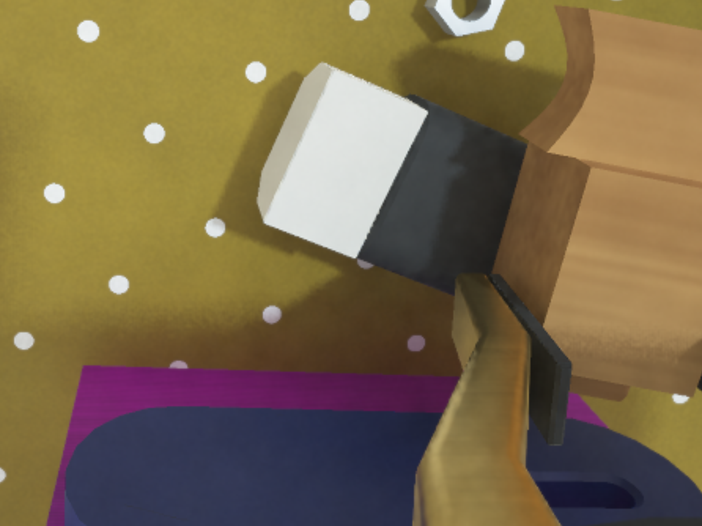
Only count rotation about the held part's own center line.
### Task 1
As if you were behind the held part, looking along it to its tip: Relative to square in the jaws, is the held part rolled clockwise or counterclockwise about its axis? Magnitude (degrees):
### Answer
clockwise, 2.1 degrees
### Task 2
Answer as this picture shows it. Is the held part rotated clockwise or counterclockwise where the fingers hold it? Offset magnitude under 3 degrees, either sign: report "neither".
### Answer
neither
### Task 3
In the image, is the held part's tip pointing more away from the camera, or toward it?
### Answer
away
